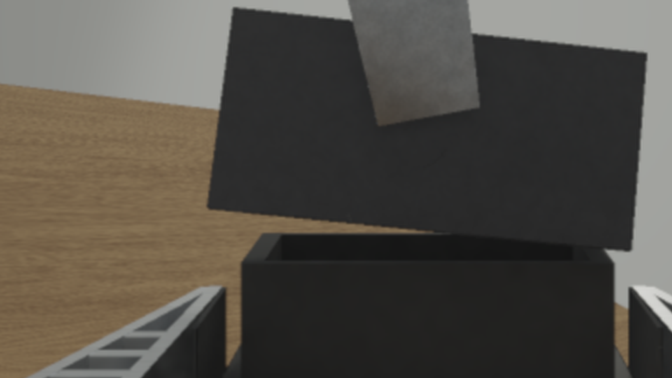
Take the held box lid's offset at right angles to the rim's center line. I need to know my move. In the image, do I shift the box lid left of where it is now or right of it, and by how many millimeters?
Right of it, 1.4 mm
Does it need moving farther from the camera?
Yes.
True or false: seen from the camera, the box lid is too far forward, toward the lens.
True
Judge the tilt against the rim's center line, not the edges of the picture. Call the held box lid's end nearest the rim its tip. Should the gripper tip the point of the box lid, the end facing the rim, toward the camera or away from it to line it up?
Away from it
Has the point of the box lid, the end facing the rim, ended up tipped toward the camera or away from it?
Toward the camera
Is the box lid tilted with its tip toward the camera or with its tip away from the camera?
It's tilted 7° with its tip toward the camera.
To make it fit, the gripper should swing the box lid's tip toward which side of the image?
Right
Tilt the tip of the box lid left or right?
Right
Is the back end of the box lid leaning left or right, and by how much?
Right, 6°
